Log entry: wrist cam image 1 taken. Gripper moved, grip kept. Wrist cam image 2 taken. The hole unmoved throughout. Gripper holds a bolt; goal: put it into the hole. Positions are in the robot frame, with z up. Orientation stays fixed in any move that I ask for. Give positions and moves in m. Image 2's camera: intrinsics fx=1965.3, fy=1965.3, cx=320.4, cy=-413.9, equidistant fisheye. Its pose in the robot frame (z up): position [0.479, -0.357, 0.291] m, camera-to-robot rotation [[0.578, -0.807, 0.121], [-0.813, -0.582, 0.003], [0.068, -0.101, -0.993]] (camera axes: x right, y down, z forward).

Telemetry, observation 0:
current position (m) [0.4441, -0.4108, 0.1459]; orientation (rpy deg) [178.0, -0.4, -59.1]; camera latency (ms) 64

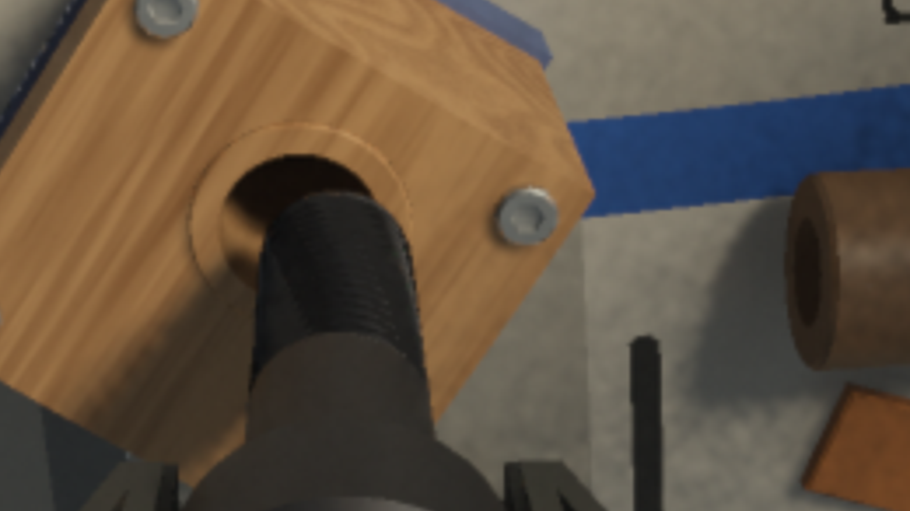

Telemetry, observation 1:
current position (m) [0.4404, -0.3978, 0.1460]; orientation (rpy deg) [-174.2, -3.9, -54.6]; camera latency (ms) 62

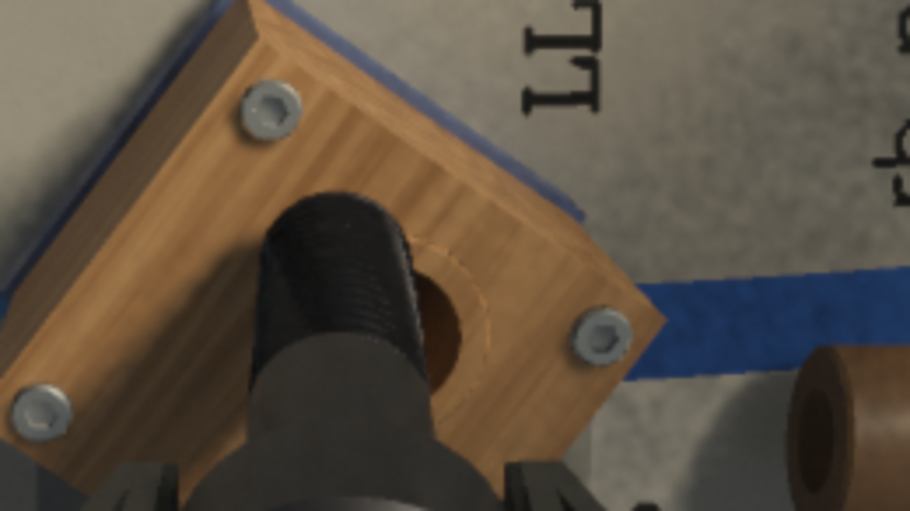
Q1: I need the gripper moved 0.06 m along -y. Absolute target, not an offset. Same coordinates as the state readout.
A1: [0.4404, -0.4578, 0.1460]

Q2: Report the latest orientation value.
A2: [-174.2, -3.9, -54.6]
